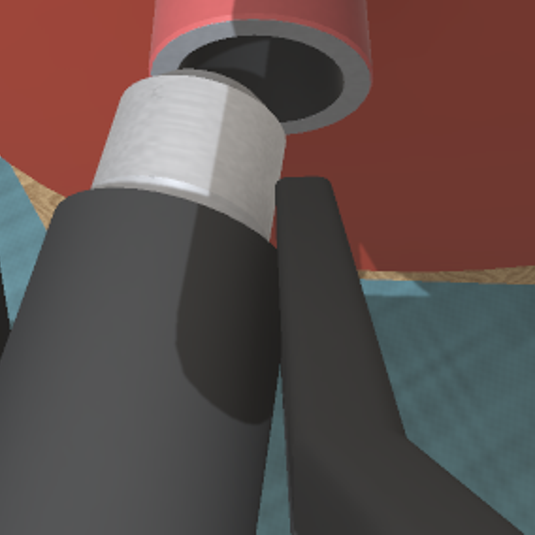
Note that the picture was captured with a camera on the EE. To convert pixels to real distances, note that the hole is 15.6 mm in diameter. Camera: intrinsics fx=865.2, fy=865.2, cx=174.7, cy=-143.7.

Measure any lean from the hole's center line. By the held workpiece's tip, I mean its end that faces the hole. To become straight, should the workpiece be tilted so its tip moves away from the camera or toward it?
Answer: It should be tilted so its tip moves toward the camera.
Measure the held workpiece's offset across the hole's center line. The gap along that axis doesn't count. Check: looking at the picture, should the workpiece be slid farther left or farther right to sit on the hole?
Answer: Farther right
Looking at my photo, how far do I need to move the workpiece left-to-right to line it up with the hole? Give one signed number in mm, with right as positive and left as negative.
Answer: +5 mm
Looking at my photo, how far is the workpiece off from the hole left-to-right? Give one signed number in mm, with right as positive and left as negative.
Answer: -5 mm
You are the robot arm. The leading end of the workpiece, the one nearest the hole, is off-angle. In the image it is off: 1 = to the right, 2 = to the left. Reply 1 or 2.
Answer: 1
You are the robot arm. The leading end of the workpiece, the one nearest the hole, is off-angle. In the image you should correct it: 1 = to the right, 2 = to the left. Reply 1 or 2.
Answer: 2
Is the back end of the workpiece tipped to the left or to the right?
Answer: left
